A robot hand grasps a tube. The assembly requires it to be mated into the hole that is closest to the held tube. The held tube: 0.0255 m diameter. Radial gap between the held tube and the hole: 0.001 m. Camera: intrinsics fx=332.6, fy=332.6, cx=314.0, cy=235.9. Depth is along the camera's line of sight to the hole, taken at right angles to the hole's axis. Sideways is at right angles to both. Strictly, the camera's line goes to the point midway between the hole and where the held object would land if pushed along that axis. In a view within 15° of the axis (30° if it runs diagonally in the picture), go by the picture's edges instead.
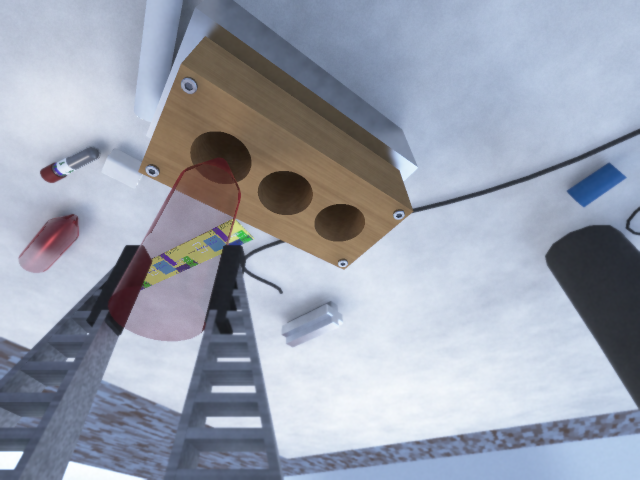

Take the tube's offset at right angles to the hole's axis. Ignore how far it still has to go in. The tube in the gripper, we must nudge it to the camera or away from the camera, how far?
To the camera, 1.1 mm.
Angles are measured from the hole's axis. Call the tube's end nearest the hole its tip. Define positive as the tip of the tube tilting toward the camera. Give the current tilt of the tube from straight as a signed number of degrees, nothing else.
-2
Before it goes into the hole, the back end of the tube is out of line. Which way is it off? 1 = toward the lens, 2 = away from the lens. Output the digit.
1
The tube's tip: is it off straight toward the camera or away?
Away, by 2°.
